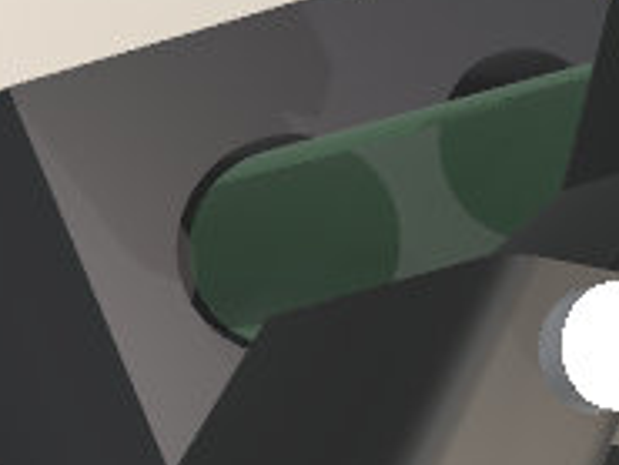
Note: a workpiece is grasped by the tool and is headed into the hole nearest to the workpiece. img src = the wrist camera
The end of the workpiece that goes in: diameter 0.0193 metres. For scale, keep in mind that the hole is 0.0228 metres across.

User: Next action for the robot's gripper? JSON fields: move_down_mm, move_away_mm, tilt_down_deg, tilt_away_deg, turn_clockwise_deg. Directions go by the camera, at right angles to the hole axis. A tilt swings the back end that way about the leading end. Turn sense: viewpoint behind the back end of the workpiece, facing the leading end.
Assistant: {"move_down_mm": -0.2, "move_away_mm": 3.9, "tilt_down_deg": 0, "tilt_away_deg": 0, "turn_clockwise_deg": 0}
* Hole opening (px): [294, 243]
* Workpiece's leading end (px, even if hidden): [289, 246]
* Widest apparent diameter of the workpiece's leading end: 182 px
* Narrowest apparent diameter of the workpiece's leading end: 174 px
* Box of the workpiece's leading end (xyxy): [195, 158, 375, 335]
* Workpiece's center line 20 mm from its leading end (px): [388, 228]
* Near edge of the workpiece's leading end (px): [196, 263]
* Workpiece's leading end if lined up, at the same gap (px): [328, 236]
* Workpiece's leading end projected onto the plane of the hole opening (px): [255, 252]
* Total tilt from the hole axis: 0.0°
